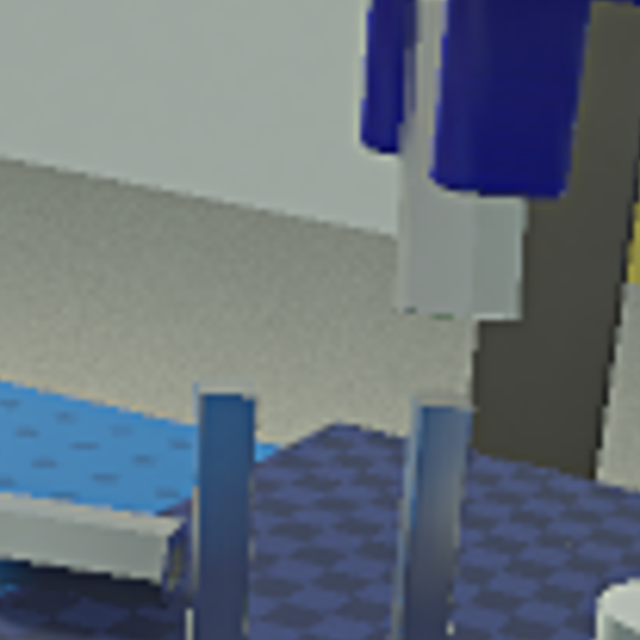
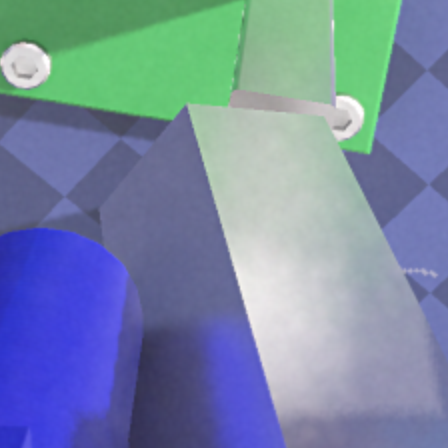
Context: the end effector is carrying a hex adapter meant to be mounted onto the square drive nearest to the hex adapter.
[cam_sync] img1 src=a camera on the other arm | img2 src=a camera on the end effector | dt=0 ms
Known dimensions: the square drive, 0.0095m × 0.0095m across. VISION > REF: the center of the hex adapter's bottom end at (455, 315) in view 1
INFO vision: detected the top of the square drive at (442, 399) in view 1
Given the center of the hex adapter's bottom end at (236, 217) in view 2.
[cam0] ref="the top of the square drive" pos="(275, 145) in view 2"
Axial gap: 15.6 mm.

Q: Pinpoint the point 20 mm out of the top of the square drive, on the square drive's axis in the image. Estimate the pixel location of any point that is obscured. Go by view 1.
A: (454, 285)

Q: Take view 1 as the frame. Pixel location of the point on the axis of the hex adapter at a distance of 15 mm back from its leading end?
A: (460, 224)

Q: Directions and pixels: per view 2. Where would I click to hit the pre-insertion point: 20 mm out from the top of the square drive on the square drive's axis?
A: (268, 246)

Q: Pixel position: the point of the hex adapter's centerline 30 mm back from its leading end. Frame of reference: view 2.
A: (304, 437)

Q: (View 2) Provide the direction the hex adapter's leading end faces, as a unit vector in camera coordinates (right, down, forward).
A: [-0.19, -0.35, 0.92]

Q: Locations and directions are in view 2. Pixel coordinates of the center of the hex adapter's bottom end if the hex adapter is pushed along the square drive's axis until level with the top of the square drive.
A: (245, 142)

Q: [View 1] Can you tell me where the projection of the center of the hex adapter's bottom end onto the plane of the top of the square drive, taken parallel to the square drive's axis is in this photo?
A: (446, 403)

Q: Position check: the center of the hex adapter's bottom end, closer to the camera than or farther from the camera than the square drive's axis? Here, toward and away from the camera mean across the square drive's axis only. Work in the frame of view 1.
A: Closer

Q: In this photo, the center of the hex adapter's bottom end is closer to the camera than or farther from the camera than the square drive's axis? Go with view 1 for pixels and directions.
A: Closer

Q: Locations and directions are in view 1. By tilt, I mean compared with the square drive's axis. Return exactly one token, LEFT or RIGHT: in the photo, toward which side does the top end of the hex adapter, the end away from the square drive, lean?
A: LEFT

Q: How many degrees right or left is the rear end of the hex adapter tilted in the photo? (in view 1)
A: 2.8° left.

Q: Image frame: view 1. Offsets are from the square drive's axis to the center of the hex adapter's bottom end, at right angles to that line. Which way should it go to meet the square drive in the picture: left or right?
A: Left

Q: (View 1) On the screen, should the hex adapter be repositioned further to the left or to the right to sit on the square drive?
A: It should be repositioned further to the left.

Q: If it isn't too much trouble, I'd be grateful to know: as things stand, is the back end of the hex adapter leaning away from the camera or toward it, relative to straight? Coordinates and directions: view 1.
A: Away

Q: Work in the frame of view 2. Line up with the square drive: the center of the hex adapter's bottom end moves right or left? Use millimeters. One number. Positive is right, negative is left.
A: 2.7

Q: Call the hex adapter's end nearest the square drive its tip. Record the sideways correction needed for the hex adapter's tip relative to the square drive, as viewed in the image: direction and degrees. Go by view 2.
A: Right, 11.2°
